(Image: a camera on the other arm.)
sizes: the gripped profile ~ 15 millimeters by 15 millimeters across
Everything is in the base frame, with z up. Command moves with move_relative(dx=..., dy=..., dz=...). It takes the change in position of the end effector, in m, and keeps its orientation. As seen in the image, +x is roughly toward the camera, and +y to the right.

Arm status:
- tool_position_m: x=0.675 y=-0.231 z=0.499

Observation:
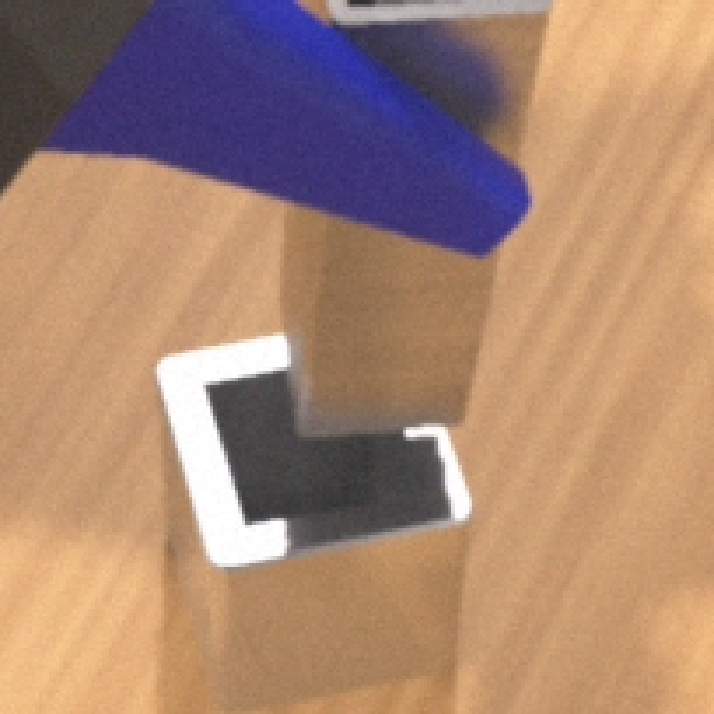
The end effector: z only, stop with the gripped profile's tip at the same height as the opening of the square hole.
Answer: move_relative(dx=0.000, dy=0.000, dz=-0.009)
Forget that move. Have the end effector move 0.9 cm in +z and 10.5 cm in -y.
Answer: move_relative(dx=0.000, dy=-0.105, dz=0.009)
